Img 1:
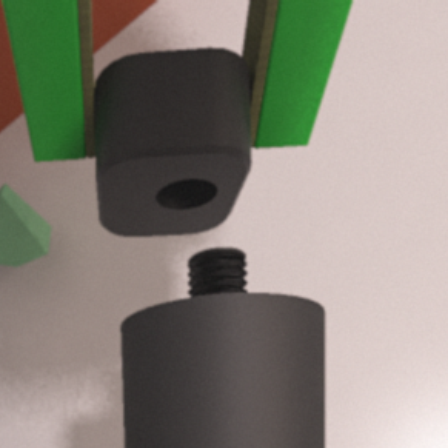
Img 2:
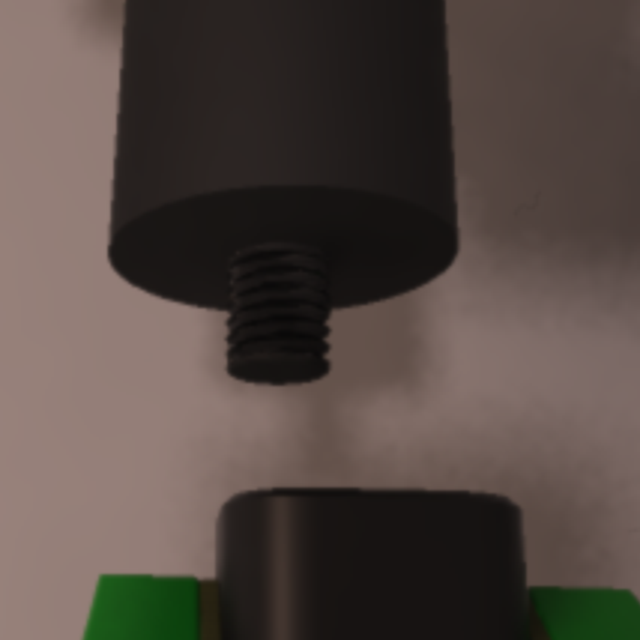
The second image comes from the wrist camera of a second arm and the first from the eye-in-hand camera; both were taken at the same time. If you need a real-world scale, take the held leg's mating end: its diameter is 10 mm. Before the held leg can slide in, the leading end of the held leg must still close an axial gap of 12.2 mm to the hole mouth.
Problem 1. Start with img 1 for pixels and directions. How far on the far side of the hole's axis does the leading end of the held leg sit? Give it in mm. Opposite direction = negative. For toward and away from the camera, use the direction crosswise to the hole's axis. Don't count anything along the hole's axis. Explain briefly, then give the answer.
Img 1: leading end at (216, 257), hole at (186, 195)
Img 2: leading end at (277, 373), hole at (324, 506)
Let g be the gap along the axis, d the offset away from img 1's camera, and s the offset to the right in img 1
s ≈ 4.8 mm
In img 1 it looks 10.2 mm out along the axis: 0.89 g + 0.45 d - 0.01 s = 10.2
In img 2 it looks 12.4 mm out along the axis: 0.99 g - 0.12 d + 0.04 s = 12.4
Solving: g = 12.2 mm, d = -1.3 mm
=> -1.3
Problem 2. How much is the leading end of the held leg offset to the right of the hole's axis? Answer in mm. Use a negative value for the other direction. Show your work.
Leading end at (216, 257), hole at (186, 195)
Gap along the axis ≈ 12.2 mm
Pushed straight in, it lands at (214, 187)
Its miss has a component of 28.6 px to the right
Scale that way ≈ 5.98 px/mm
Offset = 28.6 / 5.98 = 4.8 mm
=> 4.8
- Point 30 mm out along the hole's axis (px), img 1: (191, 365)
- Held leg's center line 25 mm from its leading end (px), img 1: (219, 404)
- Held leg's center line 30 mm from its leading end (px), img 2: (279, 83)
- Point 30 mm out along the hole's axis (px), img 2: (320, 205)
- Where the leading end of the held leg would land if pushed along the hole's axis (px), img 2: (278, 502)
